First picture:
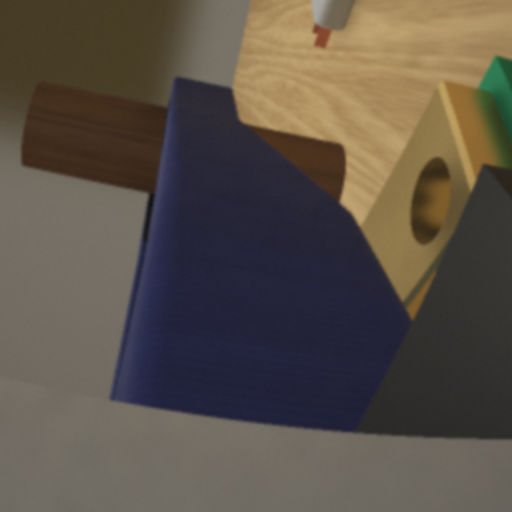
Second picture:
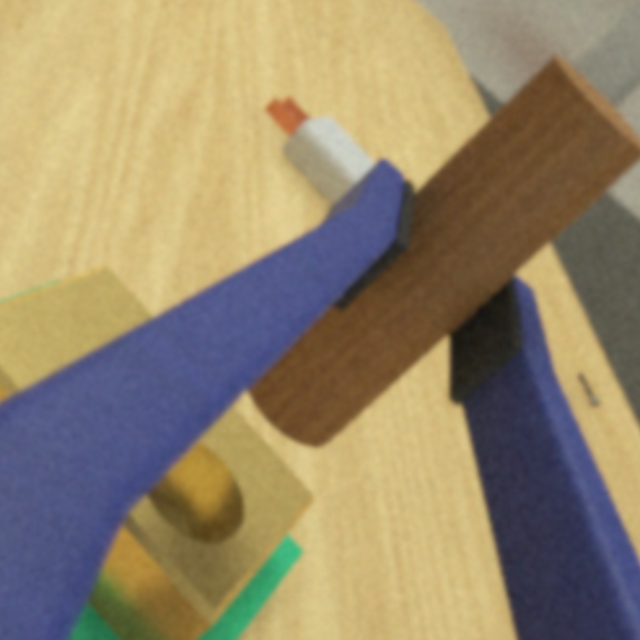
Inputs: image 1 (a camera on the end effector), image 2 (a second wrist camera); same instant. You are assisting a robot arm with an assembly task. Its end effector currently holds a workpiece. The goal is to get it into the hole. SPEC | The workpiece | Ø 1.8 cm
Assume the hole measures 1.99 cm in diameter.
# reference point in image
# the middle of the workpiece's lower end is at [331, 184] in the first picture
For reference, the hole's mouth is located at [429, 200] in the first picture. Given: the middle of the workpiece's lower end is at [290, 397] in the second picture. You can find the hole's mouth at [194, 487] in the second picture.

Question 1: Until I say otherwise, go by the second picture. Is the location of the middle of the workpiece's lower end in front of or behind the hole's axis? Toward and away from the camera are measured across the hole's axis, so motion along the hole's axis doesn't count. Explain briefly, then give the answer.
The second picture: leading end at [290, 397], hole at [194, 487]
The first picture: leading end at [331, 184], hole at [429, 200]
Let g be the gap along the axis, d the offset away from the second picture's camera, and s the offset downward in the second picture
s ≈ 0.2 mm
In the second picture it looks 18.2 mm out along the axis: 0.79 g + 0.61 d = 18.2
In the first picture it looks 0.5 mm across the axis (down is positive): -0.67 d - 0.74 s = 0.5
Solving: g = 23.8 mm, d = -1.0 mm
Final answer: in front

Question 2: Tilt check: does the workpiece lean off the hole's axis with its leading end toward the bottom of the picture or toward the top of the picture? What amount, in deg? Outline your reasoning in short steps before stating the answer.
Leading end at [290, 397]
50 mm back along its center line: [528, 171]
If it were straight, that would be at [527, 170]
The difference has a component of 1.5 px toward the bottom of the picture
At about 7.36 px/mm, that's 1.5 / 7.36 = 0.2 mm
Its back end leans asin(0.2 / 50) = 0° that way
Final answer: 0°

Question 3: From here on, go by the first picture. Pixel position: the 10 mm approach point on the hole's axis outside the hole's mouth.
[389, 193]

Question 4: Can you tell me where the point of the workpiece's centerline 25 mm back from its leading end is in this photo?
[215, 162]

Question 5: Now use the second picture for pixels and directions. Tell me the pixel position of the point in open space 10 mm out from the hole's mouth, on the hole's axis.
[234, 448]

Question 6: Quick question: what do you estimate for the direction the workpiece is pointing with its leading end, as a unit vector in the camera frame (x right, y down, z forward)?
[-0.69, 0.67, 0.26]

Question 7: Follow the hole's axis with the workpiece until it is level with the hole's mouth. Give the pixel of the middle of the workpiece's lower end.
[192, 490]

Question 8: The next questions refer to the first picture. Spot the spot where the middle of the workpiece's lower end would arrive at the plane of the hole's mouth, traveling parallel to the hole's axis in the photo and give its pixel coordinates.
[430, 203]
